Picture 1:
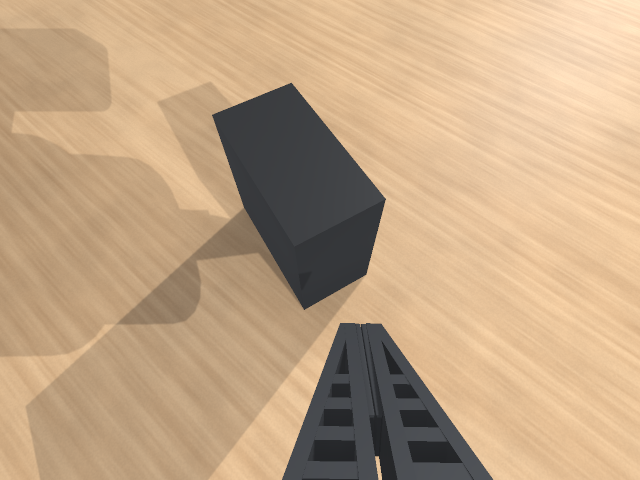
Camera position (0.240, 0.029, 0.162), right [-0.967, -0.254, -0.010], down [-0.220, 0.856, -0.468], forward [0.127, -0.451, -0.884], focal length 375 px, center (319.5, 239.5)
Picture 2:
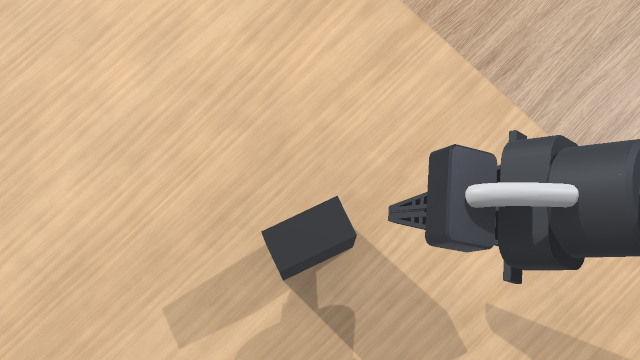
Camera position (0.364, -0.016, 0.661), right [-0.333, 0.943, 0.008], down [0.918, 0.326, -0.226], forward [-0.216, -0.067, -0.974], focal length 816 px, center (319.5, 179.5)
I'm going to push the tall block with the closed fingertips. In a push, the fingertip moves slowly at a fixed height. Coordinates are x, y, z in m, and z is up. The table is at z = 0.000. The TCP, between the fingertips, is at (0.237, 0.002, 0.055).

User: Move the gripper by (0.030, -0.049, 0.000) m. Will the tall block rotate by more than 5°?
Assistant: No.

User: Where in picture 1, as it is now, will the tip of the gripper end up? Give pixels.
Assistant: (305, 182)

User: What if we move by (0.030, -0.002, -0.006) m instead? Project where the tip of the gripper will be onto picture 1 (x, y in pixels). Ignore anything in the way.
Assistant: (264, 313)

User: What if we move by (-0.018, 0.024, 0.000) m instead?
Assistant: (410, 452)

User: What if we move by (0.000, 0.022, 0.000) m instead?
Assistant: (342, 423)

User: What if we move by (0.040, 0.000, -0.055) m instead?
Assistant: (256, 345)
